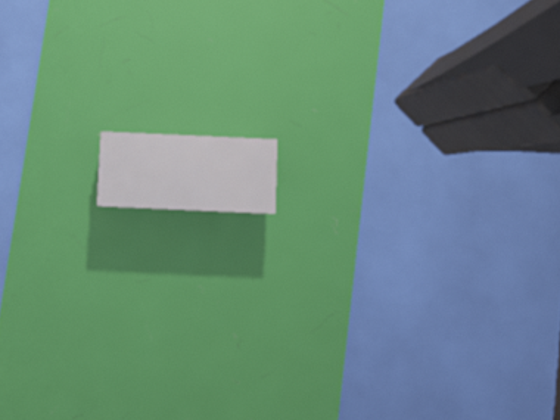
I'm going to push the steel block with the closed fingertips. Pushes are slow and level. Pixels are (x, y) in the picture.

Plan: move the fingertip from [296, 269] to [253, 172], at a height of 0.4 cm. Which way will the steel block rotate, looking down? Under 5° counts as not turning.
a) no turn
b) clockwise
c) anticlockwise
c
